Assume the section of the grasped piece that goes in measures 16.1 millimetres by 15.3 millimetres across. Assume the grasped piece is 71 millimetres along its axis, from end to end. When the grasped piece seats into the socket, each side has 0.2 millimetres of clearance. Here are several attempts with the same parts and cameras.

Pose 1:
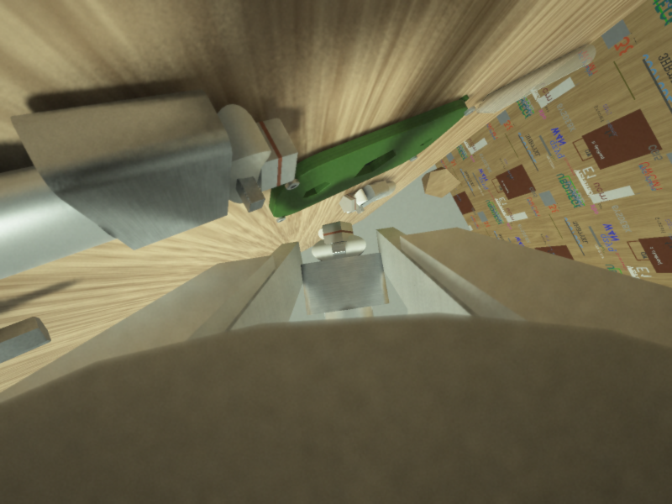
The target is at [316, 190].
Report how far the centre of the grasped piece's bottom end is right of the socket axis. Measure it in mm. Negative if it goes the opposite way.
0
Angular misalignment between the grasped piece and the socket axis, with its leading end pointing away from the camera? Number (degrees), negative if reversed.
9.8
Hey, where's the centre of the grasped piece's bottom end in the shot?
[335, 225]
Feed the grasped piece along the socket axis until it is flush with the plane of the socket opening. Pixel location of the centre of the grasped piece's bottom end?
[317, 190]

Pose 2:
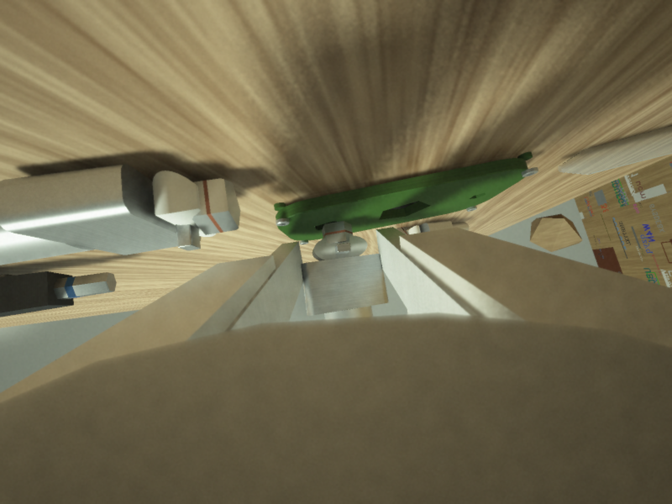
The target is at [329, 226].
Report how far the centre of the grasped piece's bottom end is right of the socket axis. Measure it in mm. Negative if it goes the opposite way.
3
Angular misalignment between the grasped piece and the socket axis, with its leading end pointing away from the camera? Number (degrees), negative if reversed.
0.1
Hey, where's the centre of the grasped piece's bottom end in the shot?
[335, 225]
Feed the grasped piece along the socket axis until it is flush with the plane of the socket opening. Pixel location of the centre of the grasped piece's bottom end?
[335, 224]

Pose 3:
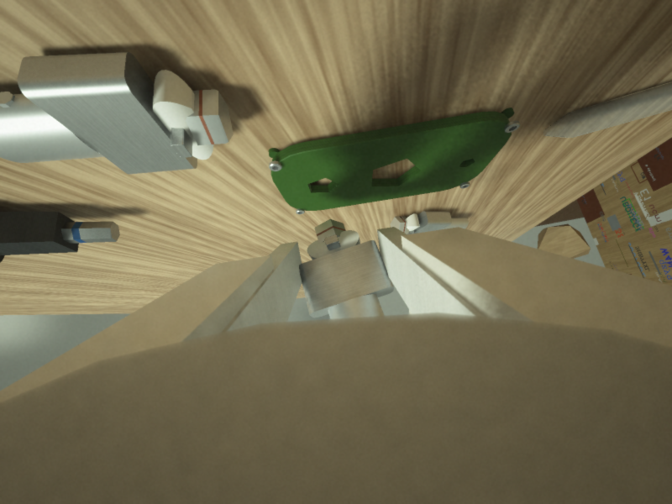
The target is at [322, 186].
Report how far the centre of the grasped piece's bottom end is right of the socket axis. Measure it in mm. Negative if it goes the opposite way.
0
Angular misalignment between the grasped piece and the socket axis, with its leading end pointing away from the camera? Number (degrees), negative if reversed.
11.3
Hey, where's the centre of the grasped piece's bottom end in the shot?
[328, 227]
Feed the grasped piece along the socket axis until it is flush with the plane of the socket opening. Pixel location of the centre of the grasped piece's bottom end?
[323, 189]

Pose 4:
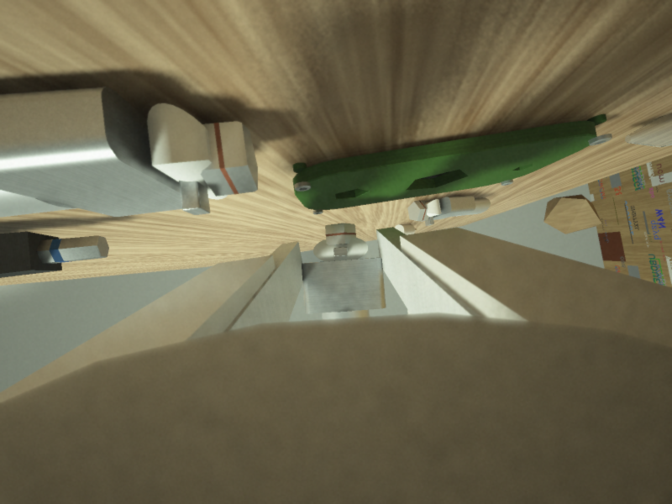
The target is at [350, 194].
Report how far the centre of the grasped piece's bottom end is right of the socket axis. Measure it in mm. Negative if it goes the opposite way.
-8
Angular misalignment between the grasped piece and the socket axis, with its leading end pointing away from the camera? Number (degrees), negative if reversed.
0.0
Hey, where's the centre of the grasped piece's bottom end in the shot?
[338, 225]
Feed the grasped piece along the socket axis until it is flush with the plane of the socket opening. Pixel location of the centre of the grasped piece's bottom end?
[335, 203]

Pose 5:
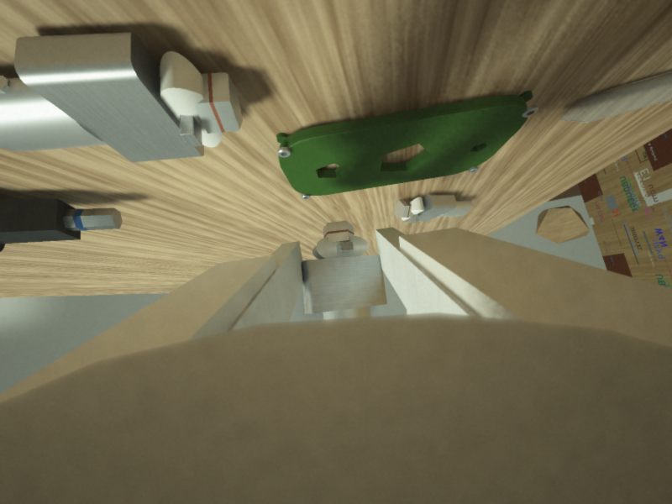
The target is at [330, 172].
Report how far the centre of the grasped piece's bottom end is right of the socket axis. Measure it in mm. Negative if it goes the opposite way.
0
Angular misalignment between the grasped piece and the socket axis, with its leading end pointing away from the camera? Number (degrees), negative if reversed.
-0.3
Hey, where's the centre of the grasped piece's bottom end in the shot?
[337, 225]
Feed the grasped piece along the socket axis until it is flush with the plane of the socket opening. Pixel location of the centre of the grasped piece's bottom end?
[329, 174]

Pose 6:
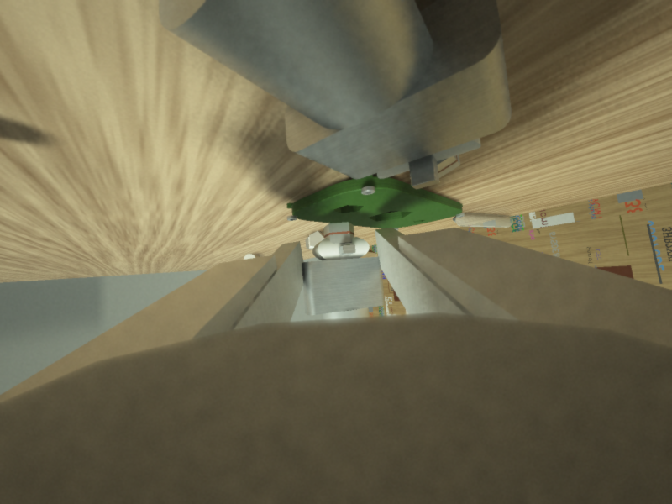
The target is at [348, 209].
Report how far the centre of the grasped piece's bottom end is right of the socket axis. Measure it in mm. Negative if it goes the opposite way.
-6
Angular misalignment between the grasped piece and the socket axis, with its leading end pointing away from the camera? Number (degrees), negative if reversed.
-0.4
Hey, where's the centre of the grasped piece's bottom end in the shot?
[338, 225]
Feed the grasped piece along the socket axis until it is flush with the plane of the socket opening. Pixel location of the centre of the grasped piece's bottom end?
[337, 209]

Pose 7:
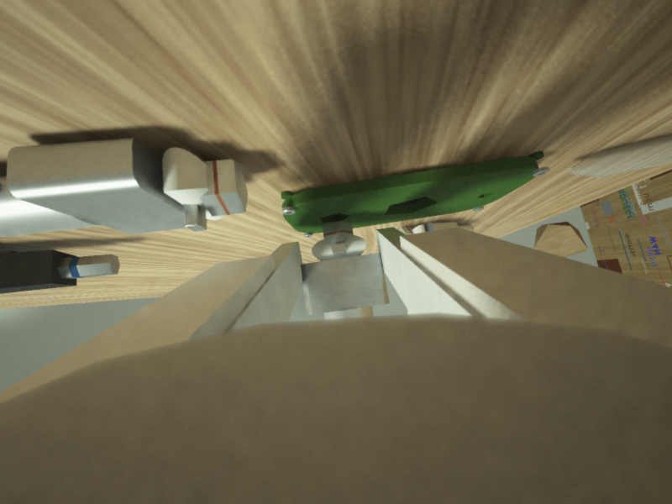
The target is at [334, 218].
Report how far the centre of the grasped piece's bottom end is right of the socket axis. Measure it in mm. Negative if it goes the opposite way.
0
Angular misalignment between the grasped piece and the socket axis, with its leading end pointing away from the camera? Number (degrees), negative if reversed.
0.0
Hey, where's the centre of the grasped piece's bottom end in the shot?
[335, 225]
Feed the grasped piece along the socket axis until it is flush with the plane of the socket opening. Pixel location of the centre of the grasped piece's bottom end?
[334, 218]

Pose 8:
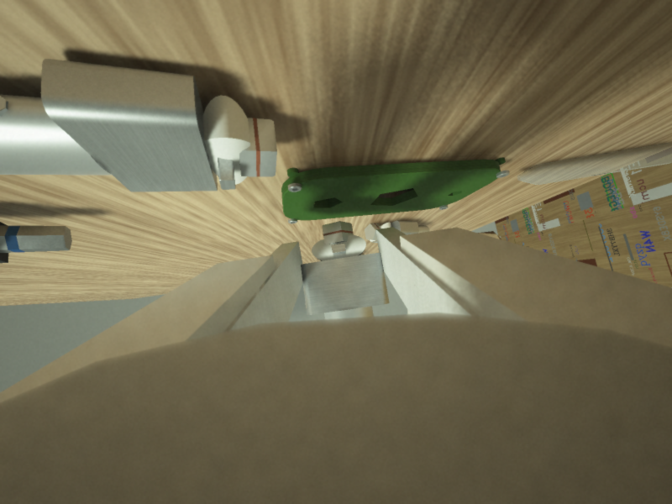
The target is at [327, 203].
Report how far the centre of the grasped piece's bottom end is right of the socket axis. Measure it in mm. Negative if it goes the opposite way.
3
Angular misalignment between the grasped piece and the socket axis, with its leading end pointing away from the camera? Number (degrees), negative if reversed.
0.0
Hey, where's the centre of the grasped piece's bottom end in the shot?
[335, 225]
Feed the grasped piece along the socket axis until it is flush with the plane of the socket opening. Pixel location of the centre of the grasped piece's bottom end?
[332, 200]
